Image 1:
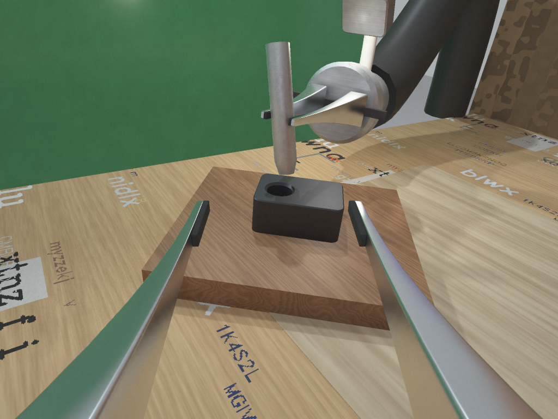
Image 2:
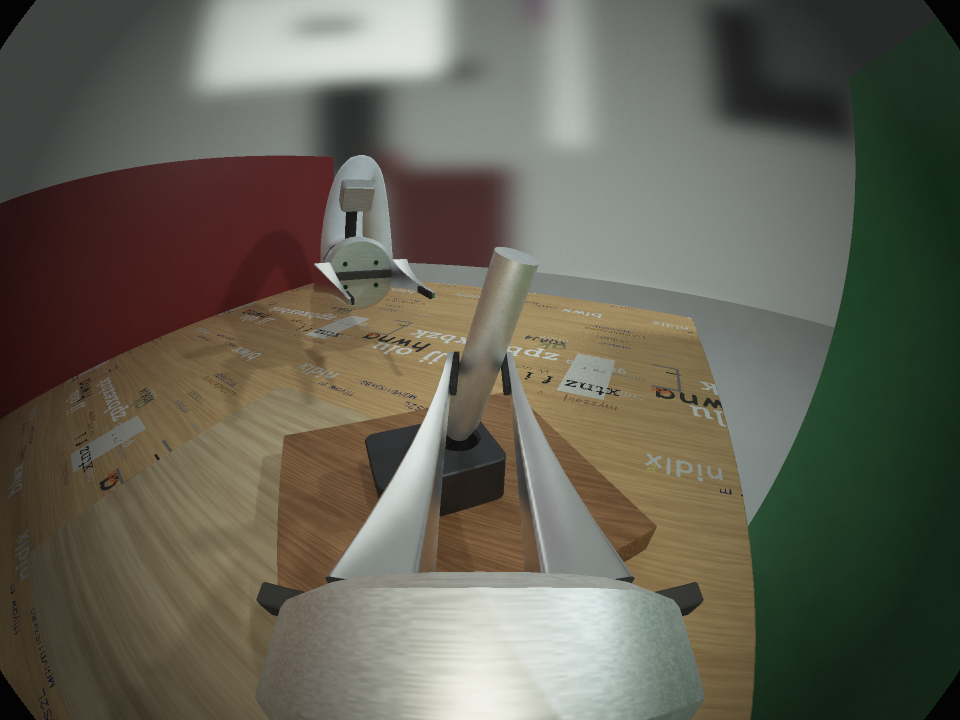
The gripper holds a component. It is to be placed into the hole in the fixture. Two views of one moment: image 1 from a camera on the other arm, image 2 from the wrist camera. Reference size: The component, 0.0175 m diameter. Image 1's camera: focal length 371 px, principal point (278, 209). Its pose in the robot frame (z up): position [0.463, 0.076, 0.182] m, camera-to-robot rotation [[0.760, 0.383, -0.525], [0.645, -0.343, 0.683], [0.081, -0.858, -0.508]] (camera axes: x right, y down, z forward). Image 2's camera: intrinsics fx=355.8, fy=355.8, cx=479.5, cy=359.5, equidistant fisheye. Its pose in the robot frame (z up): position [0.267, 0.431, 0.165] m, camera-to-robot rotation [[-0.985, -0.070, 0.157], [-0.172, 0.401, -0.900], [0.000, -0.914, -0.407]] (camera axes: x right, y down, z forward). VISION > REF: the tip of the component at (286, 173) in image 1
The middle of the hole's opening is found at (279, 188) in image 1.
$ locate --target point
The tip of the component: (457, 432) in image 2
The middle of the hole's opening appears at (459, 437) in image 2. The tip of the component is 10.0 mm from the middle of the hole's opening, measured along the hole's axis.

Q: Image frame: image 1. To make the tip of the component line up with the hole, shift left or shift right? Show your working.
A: Tip at (286, 173), hole at (279, 188)
Gap along the axis ≈ 10.0 mm
Pushed straight in, it lands at (285, 184)
Its miss has a component of 5.2 px right
Scale that way ≈ 1.27 px/mm
Offset = 5.2 / 1.27 = 4.1 mm
=> left
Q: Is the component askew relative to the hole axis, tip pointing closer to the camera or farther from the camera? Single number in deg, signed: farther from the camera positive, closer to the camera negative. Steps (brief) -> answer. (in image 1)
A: If it were straight, the component would be seen about 65° from end-on
It's seen about 81° from end-on
Its tail end leans 81 - 65 = 16° farther from the camera, so its tip points closer to the camera
=> -16
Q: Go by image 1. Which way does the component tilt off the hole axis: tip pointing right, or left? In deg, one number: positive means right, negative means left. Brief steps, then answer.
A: Tip at (286, 173)
50 mm back along its center line: (282, 107)
If it were straight, that would be at (292, 110)
The difference has a component of 11.3 px left
At about 1.37 px/mm, that's 11.3 / 1.37 = 8.2 mm
Its tail end leans asin(8.2 / 50) = 9° that way, so its tip points right
=> 9
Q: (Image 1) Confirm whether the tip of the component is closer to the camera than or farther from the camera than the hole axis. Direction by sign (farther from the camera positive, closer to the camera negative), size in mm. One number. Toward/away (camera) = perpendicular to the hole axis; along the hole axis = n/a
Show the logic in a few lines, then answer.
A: Image 1: tip at (286, 173), hole at (279, 188)
Image 2: tip at (457, 432), hole at (459, 437)
Let g be the gap along the axis, d the offset away from image 1's camera, and s the offset to the right in image 1
s ≈ 4.1 mm
In image 1 it looks 12.4 mm out along the axis: 0.89 g + 0.46 d = 12.4
In image 2 it looks 2.8 mm out along the axis: 0.8 g - 0.55 d - 0.23 s = 2.8
Solving: g = 10.0 mm, d = 7.7 mm
=> 7.7
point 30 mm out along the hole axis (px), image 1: (283, 152)
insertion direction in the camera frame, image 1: [-0.08, 0.86, 0.51]
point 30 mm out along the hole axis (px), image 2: (457, 389)
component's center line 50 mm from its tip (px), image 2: (484, 351)
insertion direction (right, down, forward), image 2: [0.00, 0.91, 0.41]
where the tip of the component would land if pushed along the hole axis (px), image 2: (458, 447)
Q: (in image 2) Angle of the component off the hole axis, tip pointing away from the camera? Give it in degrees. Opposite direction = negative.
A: 11
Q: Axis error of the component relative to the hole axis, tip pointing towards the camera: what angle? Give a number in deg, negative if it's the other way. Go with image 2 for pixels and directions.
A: -11
